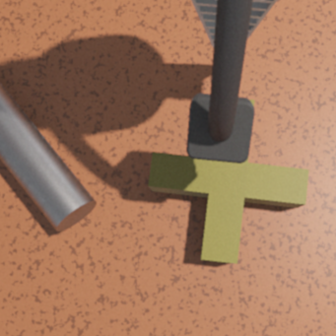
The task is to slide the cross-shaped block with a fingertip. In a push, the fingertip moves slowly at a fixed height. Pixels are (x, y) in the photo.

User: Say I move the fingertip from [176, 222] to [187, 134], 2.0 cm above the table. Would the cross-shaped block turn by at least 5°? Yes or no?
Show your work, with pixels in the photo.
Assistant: In the photo, it goes mostly up.
The center of mass is at [227, 180].
The push's line passes left of the center of mass.
Pushing up, left of the center of mass, turns it clockwise.
Answer: Yes
